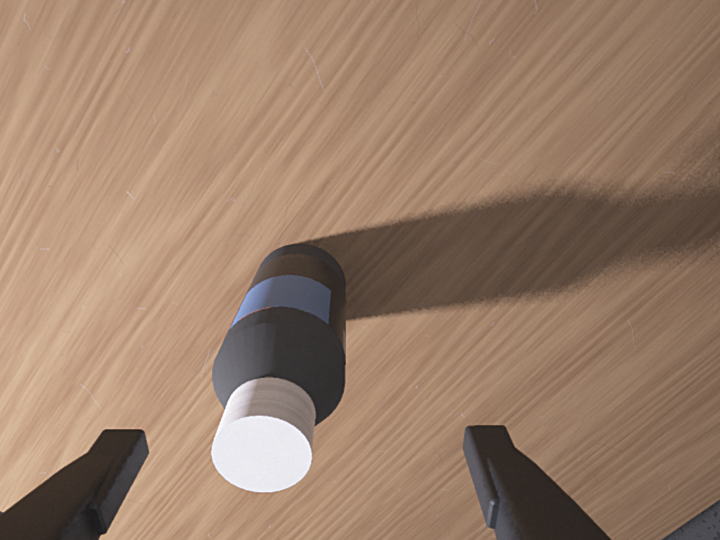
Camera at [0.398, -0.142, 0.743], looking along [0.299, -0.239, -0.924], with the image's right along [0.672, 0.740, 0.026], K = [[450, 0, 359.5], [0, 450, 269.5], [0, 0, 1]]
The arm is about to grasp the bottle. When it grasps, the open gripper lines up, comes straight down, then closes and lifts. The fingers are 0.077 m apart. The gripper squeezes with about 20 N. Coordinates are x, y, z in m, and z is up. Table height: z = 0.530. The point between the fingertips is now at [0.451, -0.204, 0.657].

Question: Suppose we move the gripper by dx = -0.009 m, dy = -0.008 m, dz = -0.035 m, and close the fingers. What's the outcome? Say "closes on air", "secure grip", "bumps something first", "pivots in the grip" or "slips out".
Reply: slips out
